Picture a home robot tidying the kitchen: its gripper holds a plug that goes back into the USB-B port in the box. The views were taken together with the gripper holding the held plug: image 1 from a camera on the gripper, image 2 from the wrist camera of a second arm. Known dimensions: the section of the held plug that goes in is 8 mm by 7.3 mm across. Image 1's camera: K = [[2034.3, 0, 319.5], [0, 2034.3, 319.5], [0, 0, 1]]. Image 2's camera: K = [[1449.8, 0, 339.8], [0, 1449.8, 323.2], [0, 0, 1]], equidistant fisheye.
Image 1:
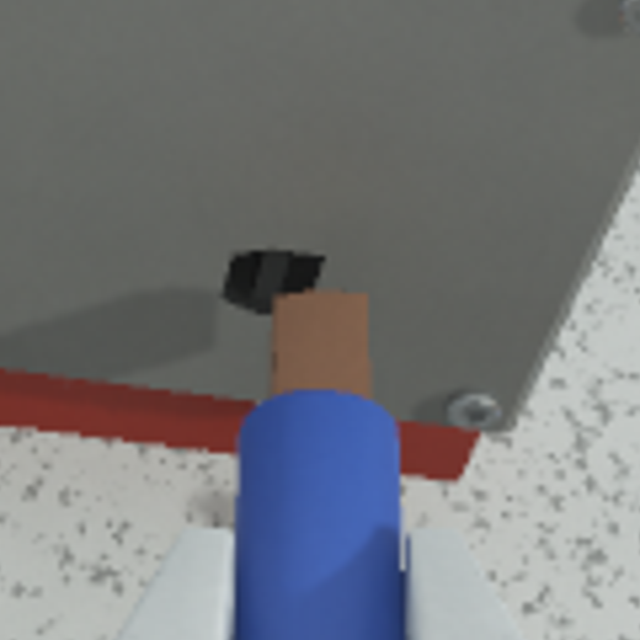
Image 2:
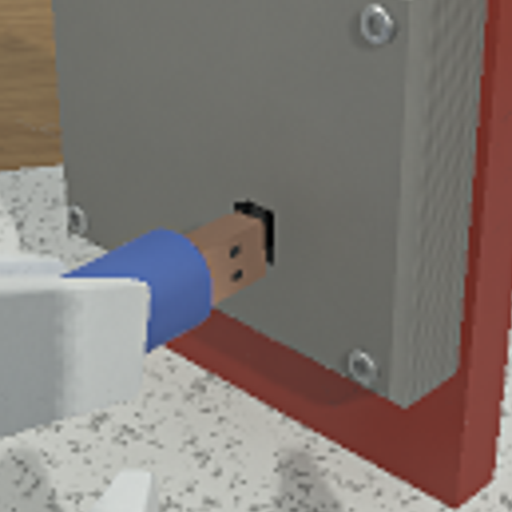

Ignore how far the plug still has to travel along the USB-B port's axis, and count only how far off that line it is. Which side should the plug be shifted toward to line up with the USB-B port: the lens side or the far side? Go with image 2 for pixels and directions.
the far side
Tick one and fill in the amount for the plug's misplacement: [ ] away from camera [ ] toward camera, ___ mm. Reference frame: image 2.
Toward camera, 3.9 mm
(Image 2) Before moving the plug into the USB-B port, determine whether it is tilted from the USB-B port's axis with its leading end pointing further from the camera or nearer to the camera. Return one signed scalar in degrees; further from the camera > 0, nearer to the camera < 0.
0
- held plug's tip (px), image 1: (316, 320)
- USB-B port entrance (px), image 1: (271, 282)
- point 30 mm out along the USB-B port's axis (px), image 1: (266, 584)
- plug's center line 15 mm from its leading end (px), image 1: (317, 468)
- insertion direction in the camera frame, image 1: [0.00, -0.76, 0.65]
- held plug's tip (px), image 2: (246, 240)
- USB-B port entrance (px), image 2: (253, 229)
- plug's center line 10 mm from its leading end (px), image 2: (192, 268)
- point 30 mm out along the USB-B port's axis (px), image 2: (86, 317)
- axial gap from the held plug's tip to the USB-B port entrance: 5.0 mm
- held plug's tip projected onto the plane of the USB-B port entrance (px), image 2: (272, 226)
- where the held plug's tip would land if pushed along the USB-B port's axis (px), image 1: (316, 274)
